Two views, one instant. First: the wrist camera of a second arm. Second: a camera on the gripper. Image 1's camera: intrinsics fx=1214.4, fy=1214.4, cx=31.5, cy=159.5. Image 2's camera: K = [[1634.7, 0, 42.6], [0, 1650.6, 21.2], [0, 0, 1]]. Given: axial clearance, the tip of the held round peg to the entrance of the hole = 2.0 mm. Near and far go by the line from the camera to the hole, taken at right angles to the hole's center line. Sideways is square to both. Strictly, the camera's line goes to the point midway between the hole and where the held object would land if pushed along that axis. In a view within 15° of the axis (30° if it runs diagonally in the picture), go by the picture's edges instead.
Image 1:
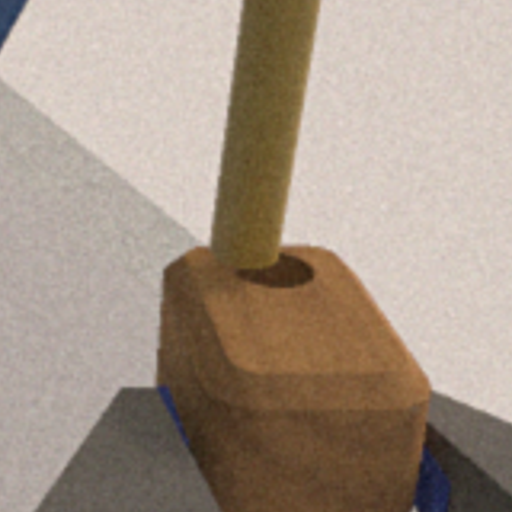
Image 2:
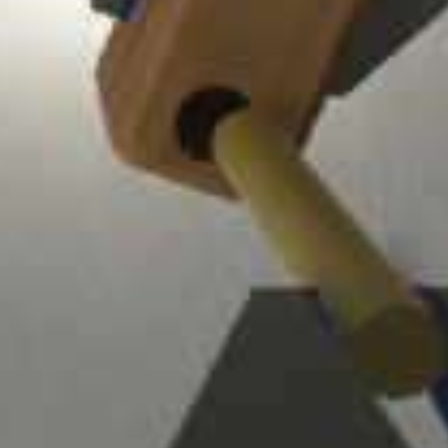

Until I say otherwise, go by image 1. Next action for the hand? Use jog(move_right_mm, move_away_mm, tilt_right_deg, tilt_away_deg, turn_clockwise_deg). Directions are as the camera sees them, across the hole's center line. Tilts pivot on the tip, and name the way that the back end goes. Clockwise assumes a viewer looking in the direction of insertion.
jog(2.9, 0.8, -3, 6, 0)
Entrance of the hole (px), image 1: [272, 269]
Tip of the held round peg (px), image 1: [243, 250]
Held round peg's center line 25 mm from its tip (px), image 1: [280, 5]
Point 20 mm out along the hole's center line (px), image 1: [292, 71]
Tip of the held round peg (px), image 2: [246, 143]
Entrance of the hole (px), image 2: [215, 125]
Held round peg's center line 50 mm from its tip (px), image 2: [395, 347]
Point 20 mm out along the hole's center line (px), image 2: [251, 212]
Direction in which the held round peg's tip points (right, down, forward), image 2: [-0.08, -0.20, 0.98]
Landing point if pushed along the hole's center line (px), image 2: [242, 135]
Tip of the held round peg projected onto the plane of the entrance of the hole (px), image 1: [241, 269]
